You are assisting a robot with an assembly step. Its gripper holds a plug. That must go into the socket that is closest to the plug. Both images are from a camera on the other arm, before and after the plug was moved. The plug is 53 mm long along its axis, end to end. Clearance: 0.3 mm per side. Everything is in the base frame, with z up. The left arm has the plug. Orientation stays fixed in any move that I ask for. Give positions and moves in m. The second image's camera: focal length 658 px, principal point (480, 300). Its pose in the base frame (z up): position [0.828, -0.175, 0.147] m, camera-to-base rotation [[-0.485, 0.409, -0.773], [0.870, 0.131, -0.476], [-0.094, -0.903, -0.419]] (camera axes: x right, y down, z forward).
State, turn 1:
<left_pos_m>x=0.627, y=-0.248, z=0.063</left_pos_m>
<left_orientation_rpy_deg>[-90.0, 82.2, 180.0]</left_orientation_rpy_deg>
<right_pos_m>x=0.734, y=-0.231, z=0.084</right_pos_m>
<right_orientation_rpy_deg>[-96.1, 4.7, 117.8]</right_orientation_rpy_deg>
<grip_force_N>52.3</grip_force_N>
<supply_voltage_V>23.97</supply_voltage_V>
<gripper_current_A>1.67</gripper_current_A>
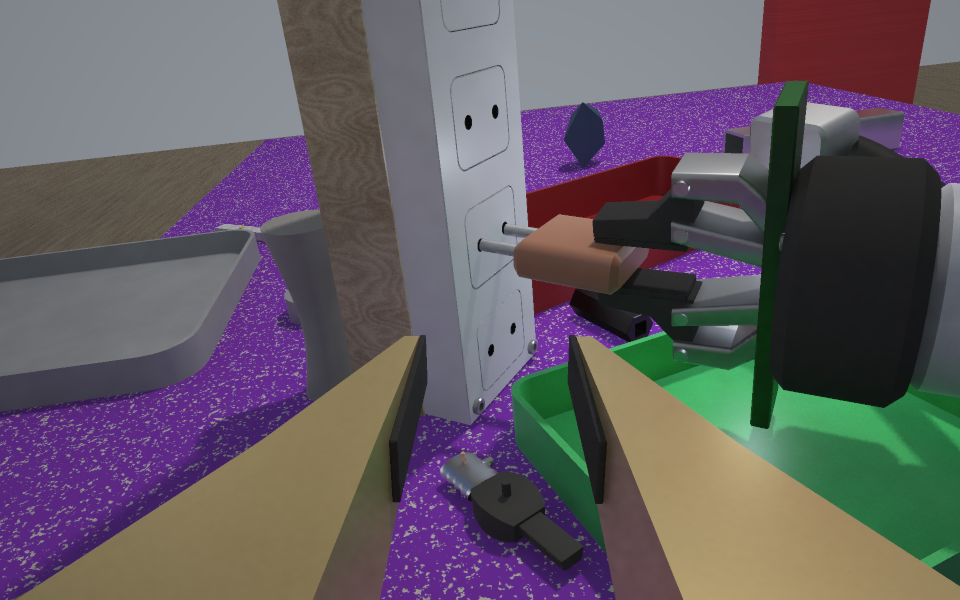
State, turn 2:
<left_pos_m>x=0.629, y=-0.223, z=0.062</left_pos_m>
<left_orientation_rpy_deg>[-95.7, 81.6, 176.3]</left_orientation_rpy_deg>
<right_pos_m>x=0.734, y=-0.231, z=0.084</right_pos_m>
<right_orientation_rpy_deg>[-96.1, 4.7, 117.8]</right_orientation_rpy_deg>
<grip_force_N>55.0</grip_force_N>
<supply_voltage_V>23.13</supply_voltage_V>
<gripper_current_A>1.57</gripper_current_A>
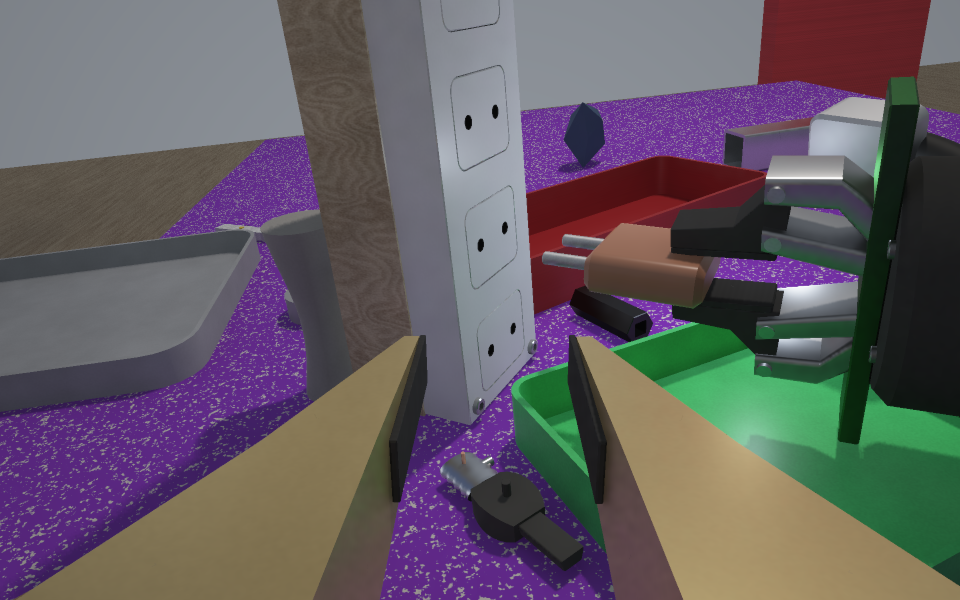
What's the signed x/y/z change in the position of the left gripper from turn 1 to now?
x=0.002, y=0.025, z=-0.001
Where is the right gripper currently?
x=0.734, y=-0.231, z=0.084
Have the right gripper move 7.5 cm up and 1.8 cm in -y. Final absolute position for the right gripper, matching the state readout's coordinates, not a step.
x=0.734, y=-0.249, z=0.159
